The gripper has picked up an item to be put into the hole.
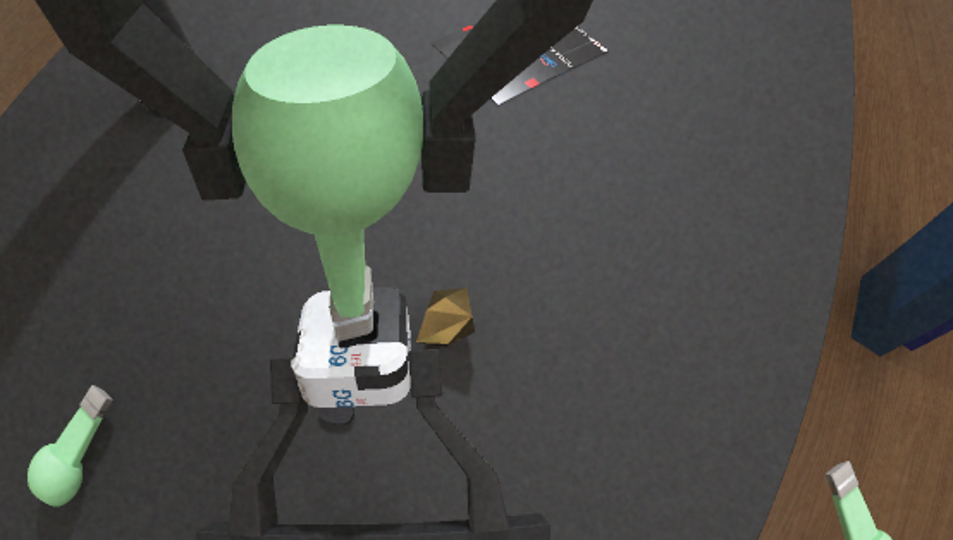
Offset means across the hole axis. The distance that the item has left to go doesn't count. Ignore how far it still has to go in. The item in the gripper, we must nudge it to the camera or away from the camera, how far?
To the camera, 2.2 mm.
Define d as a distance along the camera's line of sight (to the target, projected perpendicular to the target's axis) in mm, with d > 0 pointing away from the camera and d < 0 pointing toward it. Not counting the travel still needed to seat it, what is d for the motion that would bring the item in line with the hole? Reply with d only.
-2.2
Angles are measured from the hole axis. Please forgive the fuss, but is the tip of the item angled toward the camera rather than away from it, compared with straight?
No
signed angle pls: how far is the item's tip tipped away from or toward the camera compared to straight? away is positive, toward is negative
+17°
